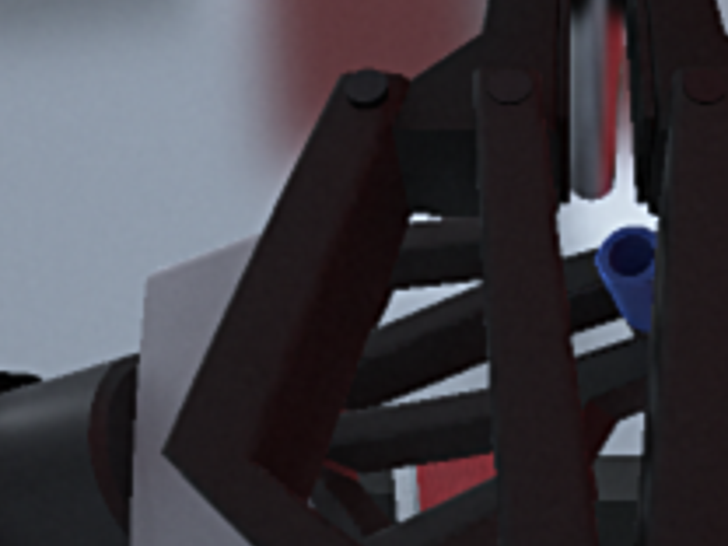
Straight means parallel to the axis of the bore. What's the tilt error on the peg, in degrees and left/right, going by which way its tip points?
15° left

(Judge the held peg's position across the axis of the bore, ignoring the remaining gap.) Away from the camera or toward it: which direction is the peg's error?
Away from the camera.

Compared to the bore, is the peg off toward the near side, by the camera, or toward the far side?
Toward the far side, 5.9 mm.

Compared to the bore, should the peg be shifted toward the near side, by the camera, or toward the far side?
Toward the near side, 5.9 mm.

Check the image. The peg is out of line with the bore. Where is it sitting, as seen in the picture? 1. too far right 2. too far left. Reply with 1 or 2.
2

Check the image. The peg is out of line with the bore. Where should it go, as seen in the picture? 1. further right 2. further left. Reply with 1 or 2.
1
